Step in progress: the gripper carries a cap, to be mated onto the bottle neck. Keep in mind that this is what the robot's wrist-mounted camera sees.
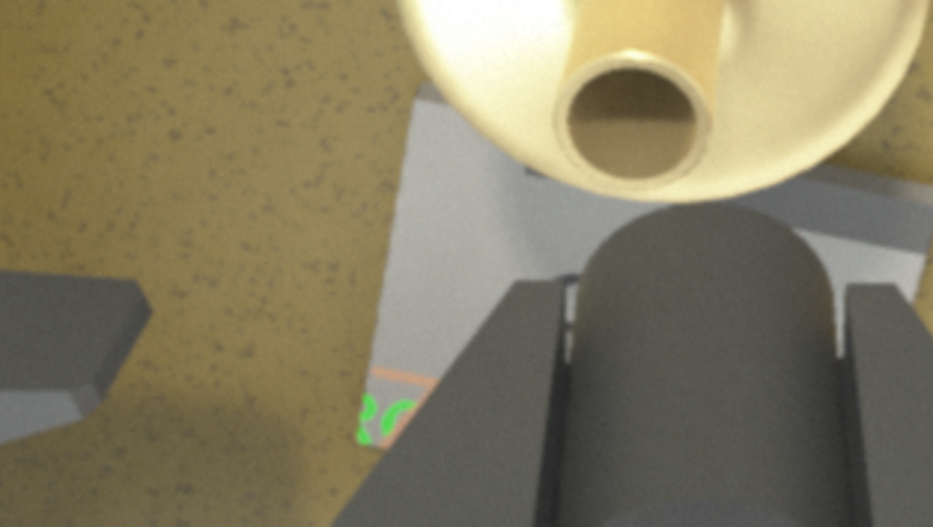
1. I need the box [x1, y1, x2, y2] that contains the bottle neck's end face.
[552, 54, 712, 192]
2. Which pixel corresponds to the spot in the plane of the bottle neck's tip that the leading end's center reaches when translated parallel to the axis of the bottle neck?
(716, 185)
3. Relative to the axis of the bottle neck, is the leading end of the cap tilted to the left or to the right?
left
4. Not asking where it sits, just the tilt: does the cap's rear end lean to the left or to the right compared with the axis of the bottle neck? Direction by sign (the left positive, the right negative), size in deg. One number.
-3
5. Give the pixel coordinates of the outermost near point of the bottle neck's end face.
(640, 55)
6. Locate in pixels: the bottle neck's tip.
(632, 124)
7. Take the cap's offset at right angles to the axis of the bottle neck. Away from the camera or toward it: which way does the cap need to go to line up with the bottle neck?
toward
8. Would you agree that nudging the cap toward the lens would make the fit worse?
No
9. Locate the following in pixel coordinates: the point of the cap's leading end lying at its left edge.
(576, 293)
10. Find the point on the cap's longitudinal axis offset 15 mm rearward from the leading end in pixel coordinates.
(703, 477)
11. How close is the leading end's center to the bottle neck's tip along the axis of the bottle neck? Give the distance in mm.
14 mm
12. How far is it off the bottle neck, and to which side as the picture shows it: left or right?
6 mm to the right
